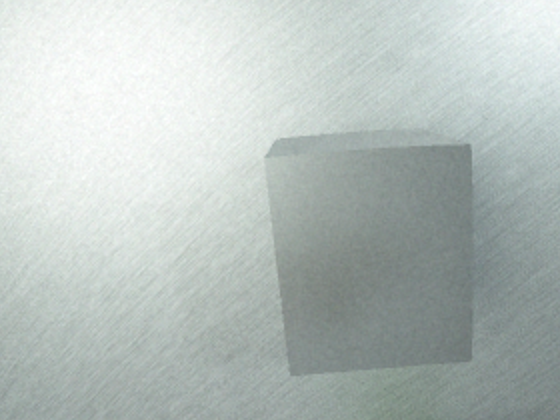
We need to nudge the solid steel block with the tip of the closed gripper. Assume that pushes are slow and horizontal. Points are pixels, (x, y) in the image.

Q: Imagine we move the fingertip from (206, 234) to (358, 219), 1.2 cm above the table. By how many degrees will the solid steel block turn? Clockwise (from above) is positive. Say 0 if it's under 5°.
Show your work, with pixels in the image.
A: In the image, it goes mostly right.
The center of mass is at (364, 234). Projected to the push's height, it's at (357, 218).
The push's line passes through the center of mass.
Pushing right, through the center of mass, slides it with almost no turn.
Answer: 0
